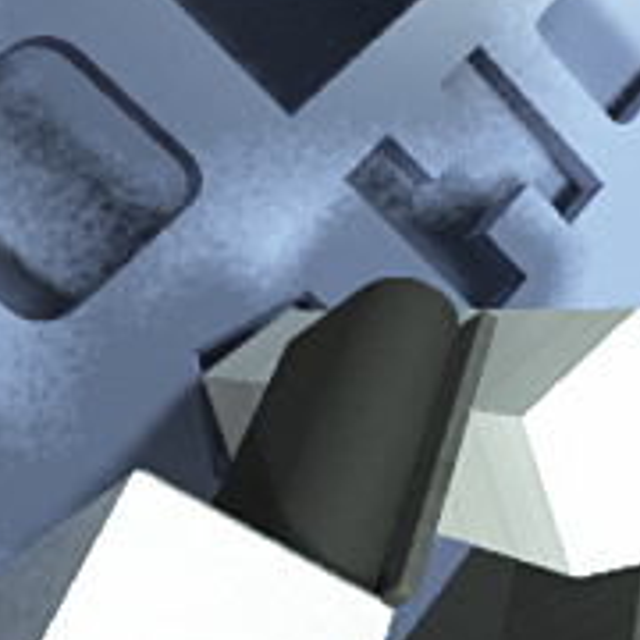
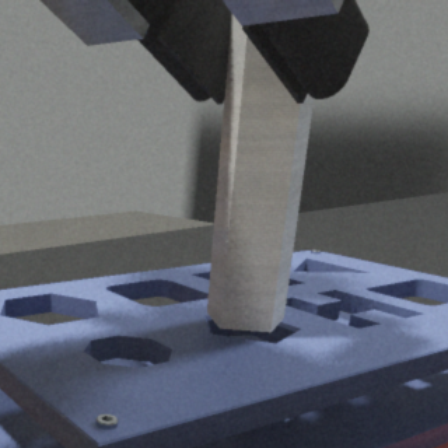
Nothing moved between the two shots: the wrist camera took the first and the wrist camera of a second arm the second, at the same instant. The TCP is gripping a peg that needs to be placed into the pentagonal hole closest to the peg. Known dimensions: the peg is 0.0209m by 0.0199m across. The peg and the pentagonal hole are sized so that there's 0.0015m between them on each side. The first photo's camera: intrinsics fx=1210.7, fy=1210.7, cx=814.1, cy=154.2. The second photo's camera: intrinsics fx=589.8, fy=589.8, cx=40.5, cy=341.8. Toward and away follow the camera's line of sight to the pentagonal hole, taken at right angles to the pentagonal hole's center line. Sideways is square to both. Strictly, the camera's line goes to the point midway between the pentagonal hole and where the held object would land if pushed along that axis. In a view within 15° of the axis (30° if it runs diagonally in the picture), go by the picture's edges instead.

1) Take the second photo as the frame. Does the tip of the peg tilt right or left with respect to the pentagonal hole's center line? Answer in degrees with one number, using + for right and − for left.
+1.2
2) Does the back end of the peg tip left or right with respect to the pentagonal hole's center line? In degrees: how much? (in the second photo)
1.2° left
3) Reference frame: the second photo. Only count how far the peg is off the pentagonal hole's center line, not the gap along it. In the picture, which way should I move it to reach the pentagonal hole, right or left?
right
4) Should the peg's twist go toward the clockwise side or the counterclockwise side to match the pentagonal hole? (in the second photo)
clockwise
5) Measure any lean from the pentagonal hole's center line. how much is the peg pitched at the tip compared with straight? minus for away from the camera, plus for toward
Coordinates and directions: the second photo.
-2.8°
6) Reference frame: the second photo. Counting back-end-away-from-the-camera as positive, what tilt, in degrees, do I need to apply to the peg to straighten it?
2.8 degrees
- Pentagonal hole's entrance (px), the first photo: (292, 392)
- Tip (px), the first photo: (287, 394)
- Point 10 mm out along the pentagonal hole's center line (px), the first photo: (319, 392)
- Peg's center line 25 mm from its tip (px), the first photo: (357, 404)
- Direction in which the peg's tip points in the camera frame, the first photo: [-0.66, 0.10, 0.75]
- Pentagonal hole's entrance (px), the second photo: (249, 326)
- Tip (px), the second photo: (244, 319)
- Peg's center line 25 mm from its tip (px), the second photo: (254, 230)
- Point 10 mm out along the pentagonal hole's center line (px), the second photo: (253, 292)
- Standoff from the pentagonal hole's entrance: 2.1 mm
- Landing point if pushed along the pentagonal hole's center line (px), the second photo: (243, 326)
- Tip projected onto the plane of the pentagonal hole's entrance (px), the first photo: (281, 394)
